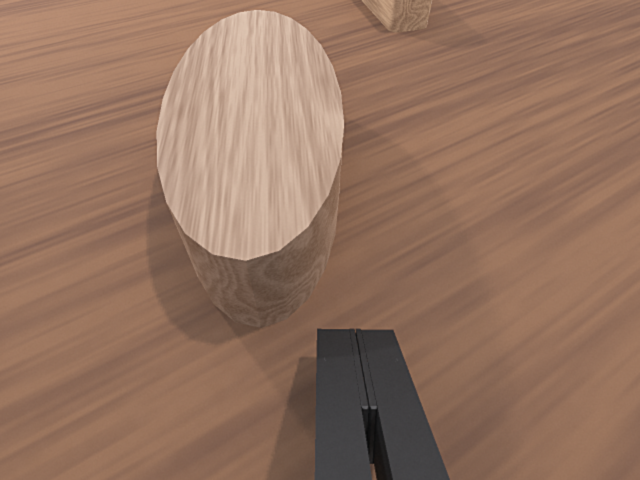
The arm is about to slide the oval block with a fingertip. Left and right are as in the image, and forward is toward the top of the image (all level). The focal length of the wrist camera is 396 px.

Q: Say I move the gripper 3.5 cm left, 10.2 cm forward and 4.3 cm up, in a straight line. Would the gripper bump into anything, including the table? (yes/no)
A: yes

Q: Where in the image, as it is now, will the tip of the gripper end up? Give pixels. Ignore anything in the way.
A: (245, 14)
